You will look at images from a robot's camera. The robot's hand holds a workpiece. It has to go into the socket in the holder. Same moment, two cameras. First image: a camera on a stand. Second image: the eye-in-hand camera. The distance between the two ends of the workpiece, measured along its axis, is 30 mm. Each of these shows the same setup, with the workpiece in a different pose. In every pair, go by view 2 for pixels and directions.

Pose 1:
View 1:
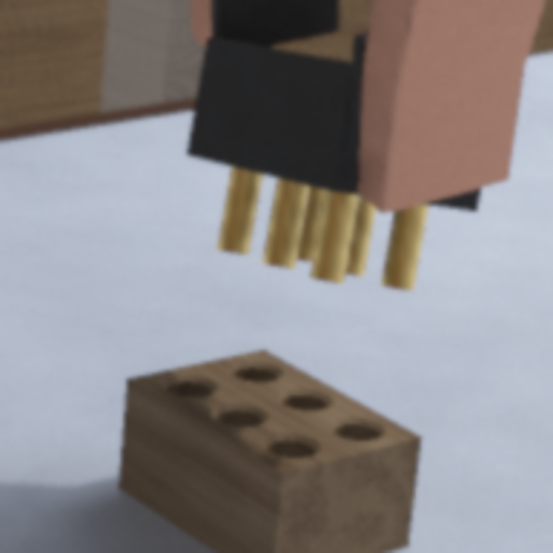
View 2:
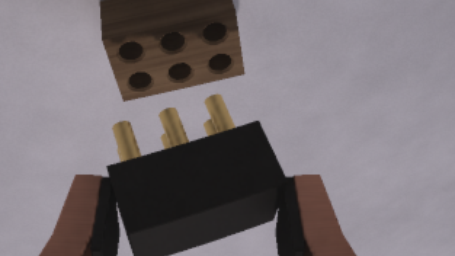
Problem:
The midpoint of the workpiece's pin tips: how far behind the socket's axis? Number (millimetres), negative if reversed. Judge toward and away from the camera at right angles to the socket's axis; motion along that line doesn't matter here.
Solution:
0
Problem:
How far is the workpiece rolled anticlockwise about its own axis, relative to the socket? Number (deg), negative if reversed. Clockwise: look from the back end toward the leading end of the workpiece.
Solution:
-6.5
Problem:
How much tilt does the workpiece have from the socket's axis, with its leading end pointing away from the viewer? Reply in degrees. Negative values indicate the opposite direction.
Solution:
-12.6
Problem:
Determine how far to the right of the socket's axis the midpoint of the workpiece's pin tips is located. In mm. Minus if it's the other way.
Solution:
-6
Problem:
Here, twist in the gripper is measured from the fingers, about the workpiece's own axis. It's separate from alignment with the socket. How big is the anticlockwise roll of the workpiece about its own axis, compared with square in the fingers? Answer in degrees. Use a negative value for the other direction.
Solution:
-0.8
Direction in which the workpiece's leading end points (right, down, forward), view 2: [-0.34, -0.70, 0.63]
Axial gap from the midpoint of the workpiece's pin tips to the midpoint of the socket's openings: 23 mm

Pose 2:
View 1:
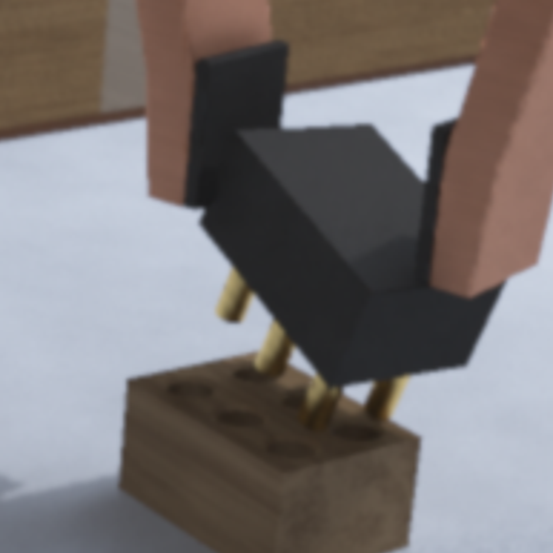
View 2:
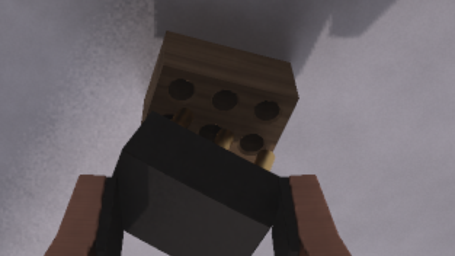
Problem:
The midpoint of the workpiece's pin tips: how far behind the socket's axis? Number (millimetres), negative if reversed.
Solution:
+7
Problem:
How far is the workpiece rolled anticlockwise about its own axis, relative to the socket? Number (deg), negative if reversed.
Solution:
-2.8
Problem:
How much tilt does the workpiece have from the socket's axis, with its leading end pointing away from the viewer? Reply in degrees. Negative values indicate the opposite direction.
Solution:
+5.7
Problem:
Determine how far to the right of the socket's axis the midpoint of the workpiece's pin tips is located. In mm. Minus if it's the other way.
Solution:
0
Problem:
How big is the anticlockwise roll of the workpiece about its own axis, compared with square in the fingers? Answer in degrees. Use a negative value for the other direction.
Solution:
-20.6
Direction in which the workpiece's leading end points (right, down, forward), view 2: [0.33, -0.33, 0.88]
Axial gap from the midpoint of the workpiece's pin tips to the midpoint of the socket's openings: 5 mm

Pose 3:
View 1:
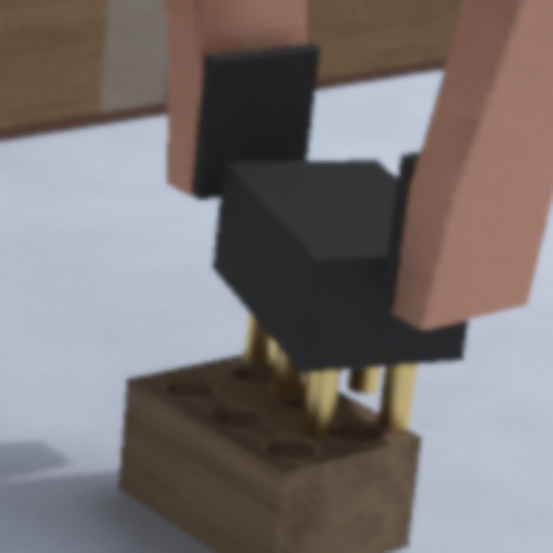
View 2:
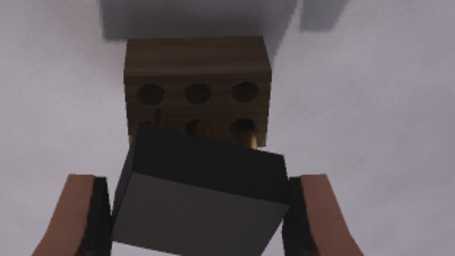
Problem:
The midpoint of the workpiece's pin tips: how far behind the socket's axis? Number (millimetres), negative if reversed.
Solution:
+9
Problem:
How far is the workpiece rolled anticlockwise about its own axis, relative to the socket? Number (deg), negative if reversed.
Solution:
-17.2
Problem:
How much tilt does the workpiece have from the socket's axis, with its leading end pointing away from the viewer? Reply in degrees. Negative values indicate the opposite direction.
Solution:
+1.2
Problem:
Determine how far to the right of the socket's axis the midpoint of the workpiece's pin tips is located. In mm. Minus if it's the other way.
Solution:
-1
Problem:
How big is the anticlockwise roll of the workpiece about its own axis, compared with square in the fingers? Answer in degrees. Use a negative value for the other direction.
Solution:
-17.2
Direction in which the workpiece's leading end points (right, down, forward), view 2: [0.00, -0.43, 0.90]
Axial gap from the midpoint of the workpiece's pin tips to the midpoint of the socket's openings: 1 mm

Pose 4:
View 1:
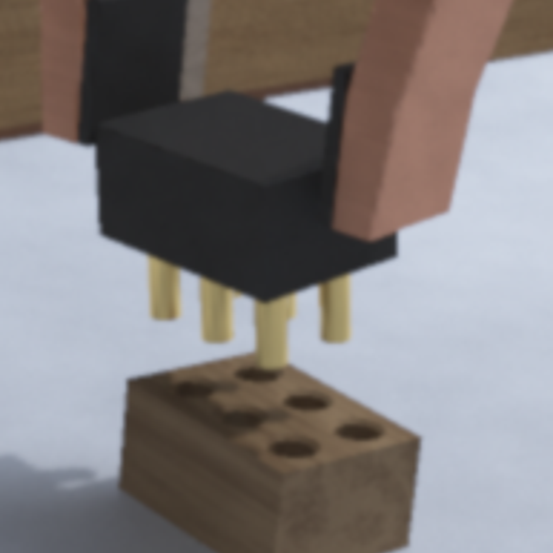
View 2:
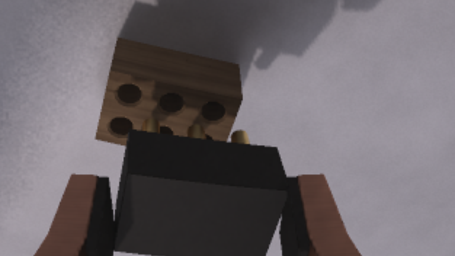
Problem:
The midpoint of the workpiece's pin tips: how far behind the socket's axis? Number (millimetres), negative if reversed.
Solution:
+2
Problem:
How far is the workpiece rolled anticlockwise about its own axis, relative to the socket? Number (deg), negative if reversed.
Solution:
+2.9
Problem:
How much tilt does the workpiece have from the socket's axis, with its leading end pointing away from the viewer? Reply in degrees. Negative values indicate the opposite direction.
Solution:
+5.6
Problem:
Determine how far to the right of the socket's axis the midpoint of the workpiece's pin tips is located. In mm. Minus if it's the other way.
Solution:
+7
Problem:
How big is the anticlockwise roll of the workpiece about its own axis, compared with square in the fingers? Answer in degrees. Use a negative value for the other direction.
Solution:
-11.5
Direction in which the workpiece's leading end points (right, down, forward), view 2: [-0.07, -0.34, 0.94]
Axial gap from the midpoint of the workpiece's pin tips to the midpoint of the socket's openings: 10 mm
